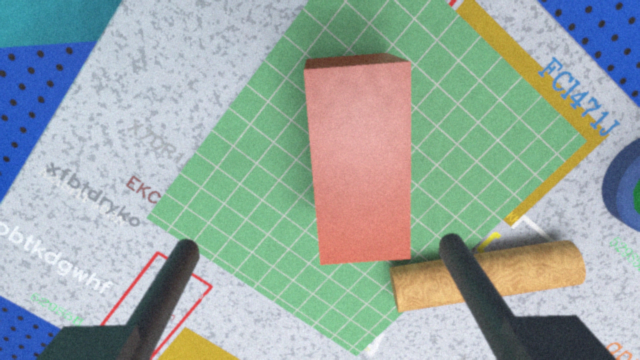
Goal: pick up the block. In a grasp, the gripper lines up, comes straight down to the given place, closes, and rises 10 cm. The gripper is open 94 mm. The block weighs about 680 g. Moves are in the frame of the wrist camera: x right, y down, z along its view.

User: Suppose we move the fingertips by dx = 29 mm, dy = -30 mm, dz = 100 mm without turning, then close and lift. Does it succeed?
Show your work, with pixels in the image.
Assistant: Open fingertips: [290, 177] and [439, 174]
Their height above the table: 95 mm
Way in: clear.
Between the pads: nothing. They close 7 mm short of it.
Answer: No.

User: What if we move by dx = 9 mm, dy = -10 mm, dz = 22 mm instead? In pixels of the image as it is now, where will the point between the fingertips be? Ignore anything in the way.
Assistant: [339, 219]

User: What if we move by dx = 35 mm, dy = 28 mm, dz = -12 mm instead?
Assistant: [415, 333]

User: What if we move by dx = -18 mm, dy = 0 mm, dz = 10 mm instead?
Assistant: [275, 245]

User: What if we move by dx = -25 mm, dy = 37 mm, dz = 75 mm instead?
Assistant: [276, 292]

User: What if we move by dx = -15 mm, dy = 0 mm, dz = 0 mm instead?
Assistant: [282, 249]

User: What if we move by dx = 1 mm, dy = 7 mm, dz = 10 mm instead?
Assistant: [322, 262]

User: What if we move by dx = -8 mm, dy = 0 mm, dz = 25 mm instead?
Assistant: [301, 240]
